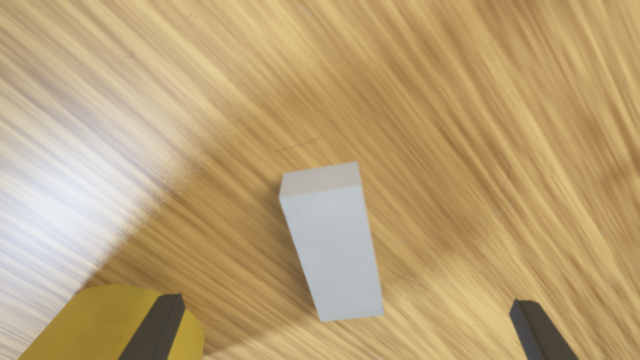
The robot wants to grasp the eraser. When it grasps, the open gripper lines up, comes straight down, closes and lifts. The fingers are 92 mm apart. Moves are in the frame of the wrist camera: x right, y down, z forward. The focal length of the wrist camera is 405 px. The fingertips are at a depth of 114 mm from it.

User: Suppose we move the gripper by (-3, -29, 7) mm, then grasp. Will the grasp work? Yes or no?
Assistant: Yes

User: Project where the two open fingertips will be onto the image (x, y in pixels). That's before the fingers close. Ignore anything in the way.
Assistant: (180, 197) and (488, 200)

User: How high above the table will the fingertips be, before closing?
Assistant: 8 mm
